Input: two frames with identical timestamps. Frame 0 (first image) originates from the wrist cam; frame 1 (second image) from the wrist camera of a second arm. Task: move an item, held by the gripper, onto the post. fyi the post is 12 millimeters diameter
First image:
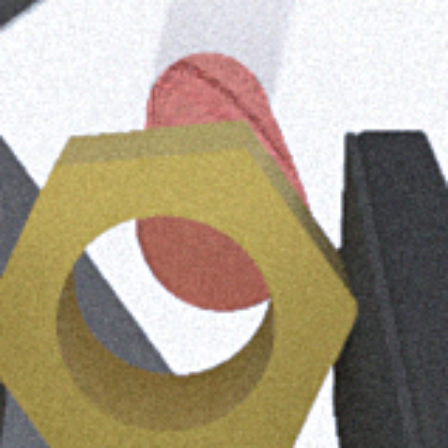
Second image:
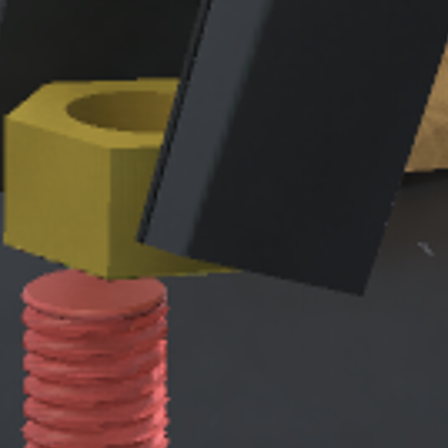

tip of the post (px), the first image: [224, 228]
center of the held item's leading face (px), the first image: [172, 277]
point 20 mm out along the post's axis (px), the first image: [236, 315]
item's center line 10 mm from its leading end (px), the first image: [165, 323]
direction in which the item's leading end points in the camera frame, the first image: [0.04, -0.06, 1.00]
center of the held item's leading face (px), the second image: [142, 237]
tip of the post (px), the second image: [95, 288]
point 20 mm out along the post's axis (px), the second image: [94, 40]
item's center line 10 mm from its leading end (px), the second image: [146, 113]
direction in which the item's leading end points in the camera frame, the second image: [-0.06, 0.95, 0.30]
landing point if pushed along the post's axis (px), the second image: [142, 293]
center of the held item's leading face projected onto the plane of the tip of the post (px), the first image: [172, 258]
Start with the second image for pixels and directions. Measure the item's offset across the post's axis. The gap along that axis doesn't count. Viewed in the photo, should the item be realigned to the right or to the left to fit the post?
Left
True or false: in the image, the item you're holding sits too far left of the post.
False
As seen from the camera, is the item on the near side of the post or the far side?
near
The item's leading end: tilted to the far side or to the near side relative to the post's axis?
far side
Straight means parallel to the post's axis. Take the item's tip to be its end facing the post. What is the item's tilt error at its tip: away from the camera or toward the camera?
The tip is off by 2° away from the camera.
